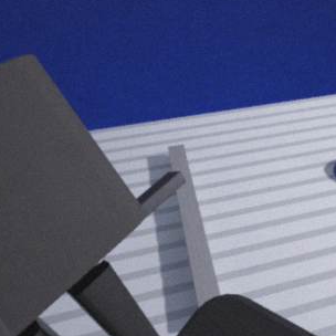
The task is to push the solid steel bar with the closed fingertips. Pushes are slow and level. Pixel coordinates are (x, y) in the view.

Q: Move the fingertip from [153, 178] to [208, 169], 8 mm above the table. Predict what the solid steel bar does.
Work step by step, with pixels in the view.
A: In the view, it goes mostly right.
The center of mass is at [191, 218].
The push's line passes above the center of mass.
Pushing right, above the center of mass, turns it clockwise.
Answer: It slides, and turns clockwise by about 25° (seen from above).
